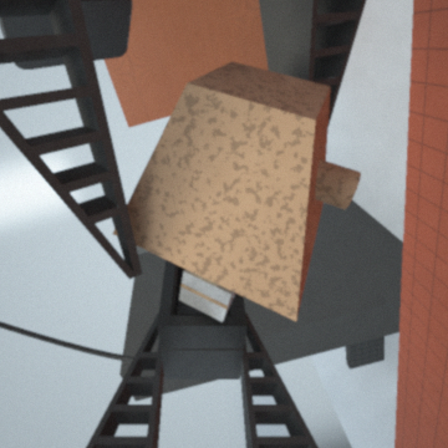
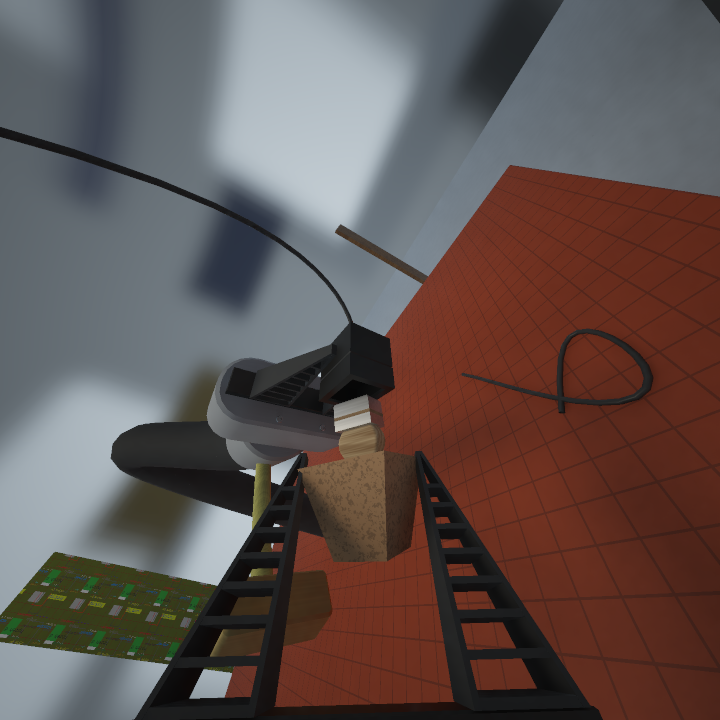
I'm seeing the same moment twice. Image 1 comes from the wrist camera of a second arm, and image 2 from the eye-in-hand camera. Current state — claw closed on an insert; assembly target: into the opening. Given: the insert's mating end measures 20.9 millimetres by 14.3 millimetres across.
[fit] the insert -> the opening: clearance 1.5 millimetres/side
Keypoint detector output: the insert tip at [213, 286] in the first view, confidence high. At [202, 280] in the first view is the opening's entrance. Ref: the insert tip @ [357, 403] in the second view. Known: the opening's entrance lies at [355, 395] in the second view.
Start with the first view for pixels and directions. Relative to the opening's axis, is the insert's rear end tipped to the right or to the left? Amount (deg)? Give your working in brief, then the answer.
Tip at [213, 286]
50 mm back along its center line: [248, 150]
If it were straight, that would be at [218, 146]
The difference has a component of 29.9 px to the right
At about 4.38 px/mm, that's 29.9 / 4.38 = 6.8 mm
Its rear end leans asin(6.8 / 50) = 8° that way, so its tip points to the left
So: 8° right
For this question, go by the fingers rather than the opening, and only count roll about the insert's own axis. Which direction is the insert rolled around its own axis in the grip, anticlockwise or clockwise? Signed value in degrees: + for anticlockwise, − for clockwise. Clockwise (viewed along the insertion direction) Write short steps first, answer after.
Across its tip, its midline runs from [195, 277] to [233, 296]
Square in the fingers, that would run from [202, 271] to [226, 303]
So it's rolled about 31° anticlockwise
So: 31
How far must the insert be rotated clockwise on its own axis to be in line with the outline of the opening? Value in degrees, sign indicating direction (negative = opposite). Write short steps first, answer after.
Across its tip, its midline runs from [195, 277] to [233, 296]
Matched to the opening, that would run from [192, 284] to [234, 288]
So it's rolled about 25° clockwise
So: -25
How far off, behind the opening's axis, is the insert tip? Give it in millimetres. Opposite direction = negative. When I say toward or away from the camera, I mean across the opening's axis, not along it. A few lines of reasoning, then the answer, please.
The first view: tip at [213, 286], opening at [202, 280]
The second view: tip at [357, 403], opening at [355, 395]
Let g be the gap along the axis, d the offset away from the first view's camera, and s the offset to the right in the first view
s ≈ 3.9 mm
In the first view it looks -1.9 mm out along the axis: 0.63 g + 0.78 d - 0.02 s = -1.9
In the second view it looks 4.2 mm out along the axis: 0.89 g - 0.38 d + 0.25 s = 4.2
Solving: g = 2.0 mm, d = -3.9 mm
So: -3.9
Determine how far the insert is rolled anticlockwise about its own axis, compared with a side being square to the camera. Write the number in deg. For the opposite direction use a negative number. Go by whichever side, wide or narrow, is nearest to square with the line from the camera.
-11
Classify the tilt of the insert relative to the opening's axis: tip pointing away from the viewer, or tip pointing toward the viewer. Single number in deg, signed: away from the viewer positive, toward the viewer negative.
1
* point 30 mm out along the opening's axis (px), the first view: [202, 210]
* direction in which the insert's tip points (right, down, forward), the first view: [-0.14, 0.80, 0.58]
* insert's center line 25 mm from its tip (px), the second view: [362, 451]
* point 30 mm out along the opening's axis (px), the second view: [355, 454]
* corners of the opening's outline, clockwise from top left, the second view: [329, 399], [353, 380], [382, 389], [357, 406]
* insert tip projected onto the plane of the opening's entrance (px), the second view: [357, 399]
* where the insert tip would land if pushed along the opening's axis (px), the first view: [213, 290]
